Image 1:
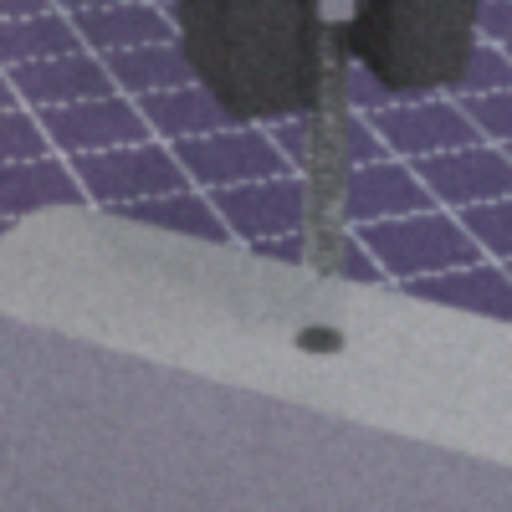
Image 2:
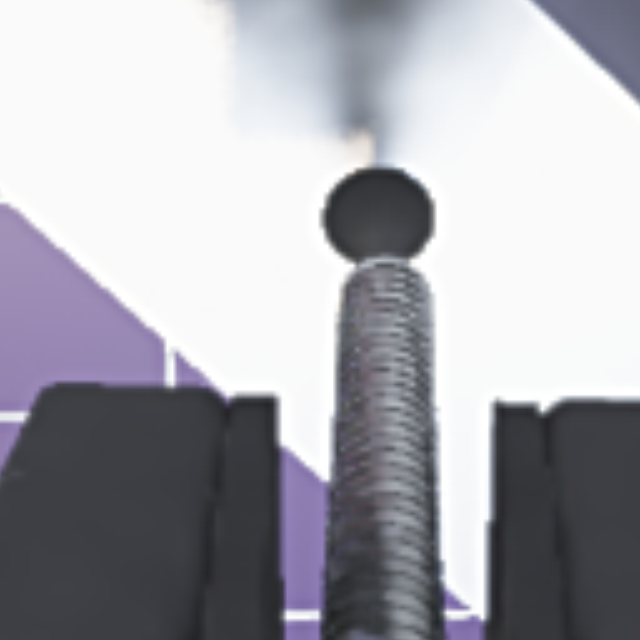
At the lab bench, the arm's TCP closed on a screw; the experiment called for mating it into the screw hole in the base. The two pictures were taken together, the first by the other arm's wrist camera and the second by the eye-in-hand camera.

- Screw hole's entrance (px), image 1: (319, 340)
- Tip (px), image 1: (323, 268)
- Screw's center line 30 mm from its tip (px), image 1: (327, 72)
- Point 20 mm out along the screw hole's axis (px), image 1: (328, 214)
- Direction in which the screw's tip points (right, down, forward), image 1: [0.03, 0.90, 0.44]
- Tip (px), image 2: (386, 297)
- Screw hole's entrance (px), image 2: (378, 218)
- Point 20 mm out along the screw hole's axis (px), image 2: (392, 377)
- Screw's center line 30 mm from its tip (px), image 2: (383, 597)
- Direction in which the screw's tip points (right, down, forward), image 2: [0.08, -0.33, 0.94]
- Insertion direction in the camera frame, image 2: [0.04, -0.34, 0.94]
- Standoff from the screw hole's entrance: 11.4 mm
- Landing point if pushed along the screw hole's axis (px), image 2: (378, 212)
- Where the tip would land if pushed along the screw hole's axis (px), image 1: (318, 338)
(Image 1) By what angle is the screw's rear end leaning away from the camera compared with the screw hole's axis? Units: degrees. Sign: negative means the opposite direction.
-1.0
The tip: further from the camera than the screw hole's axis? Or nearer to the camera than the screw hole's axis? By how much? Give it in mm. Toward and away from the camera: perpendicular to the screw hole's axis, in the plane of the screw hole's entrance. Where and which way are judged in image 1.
Further, 0.4 mm
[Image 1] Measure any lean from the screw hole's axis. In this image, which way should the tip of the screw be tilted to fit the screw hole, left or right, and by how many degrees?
Left, 2.4 degrees
